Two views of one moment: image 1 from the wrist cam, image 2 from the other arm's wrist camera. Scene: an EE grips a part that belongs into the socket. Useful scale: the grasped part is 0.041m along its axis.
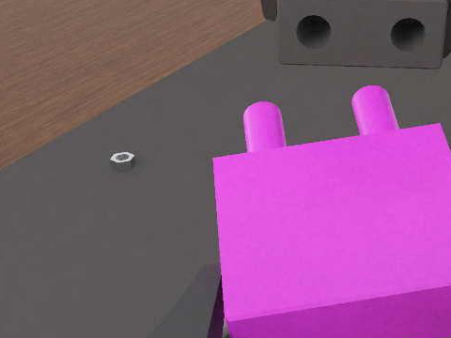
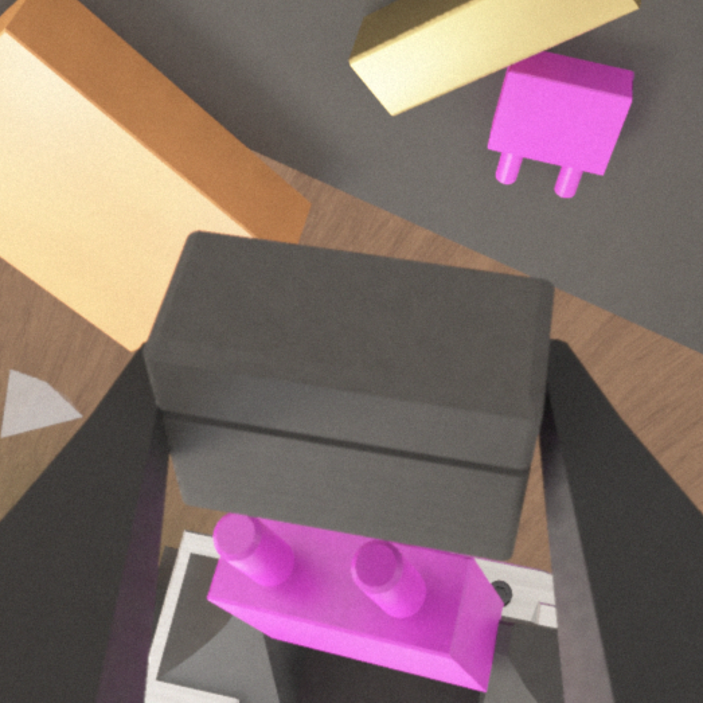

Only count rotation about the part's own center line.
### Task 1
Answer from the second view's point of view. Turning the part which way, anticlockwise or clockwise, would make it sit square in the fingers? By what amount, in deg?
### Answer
Anticlockwise, 3°
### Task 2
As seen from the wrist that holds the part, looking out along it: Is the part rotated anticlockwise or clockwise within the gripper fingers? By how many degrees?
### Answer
Anticlockwise, 3°
